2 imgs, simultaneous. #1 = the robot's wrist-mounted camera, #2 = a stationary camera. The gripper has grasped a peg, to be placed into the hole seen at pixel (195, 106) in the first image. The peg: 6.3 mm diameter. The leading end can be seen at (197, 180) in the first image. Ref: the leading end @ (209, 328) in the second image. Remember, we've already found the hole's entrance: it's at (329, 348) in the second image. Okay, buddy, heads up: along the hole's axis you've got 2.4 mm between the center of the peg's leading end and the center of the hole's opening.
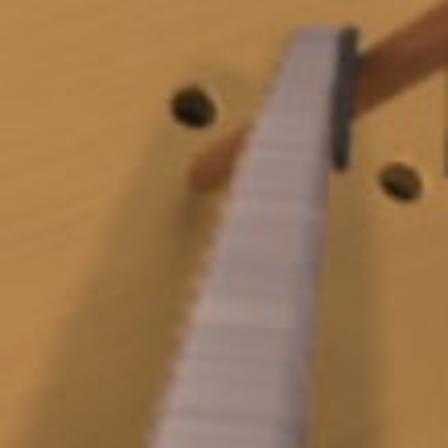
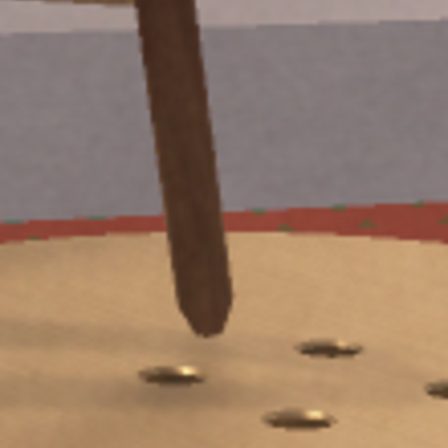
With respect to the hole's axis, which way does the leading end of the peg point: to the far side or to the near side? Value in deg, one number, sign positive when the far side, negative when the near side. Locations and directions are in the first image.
4
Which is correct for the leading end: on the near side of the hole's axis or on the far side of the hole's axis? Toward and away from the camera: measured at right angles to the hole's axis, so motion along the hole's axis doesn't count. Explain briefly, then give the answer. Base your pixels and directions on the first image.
The first image: leading end at (197, 180), hole at (195, 106)
The second image: leading end at (209, 328), hole at (329, 348)
Let g be the gap along the axis, d the offset away from the first image's camera, and s the offset to the right in the first image
s ≈ 4.2 mm
In the first image it looks -8.8 mm out along the axis: 0.59 g + 0.81 d - 0.01 s = -8.8
In the second image it looks 1.9 mm out along the axis: 0.97 g - 0.04 d - 0.24 s = 1.9
Solving: g = 2.5 mm, d = -12.6 mm
So: near side
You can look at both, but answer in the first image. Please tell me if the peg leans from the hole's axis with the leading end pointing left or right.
left
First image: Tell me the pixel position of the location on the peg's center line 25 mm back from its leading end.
(305, 118)
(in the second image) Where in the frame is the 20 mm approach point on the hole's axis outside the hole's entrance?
(334, 169)
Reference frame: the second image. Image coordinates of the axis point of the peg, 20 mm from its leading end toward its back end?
(187, 169)
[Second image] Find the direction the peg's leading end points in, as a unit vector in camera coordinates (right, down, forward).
[0.13, 0.84, 0.53]
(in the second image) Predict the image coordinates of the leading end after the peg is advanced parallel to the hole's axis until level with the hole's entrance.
(208, 349)
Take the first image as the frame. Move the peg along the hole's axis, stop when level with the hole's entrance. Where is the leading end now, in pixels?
(193, 189)
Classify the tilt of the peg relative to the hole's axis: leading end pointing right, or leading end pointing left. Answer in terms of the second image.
right
